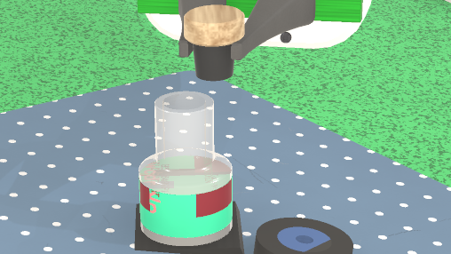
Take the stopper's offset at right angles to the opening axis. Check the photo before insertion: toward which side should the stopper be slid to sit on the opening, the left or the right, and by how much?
The left, 12.5 mm
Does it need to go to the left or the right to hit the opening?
left
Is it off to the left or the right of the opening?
right
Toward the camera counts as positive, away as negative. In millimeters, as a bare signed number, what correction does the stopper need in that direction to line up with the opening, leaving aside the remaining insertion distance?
3.8
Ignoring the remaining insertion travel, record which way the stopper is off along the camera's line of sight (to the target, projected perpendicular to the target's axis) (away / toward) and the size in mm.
Away, 3.8 mm
